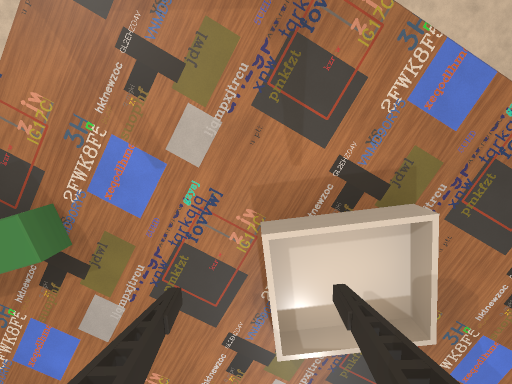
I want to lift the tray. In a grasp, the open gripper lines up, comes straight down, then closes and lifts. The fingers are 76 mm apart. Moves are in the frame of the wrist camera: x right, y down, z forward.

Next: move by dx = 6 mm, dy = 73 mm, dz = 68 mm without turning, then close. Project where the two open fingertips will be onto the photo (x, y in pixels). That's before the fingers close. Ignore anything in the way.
(216, 351) and (313, 349)

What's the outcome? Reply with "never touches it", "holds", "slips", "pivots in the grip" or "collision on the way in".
never touches it

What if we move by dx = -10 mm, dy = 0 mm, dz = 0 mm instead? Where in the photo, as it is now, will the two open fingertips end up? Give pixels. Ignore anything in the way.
(162, 295) and (312, 292)

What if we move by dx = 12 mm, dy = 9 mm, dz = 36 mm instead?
(217, 285) and (334, 283)
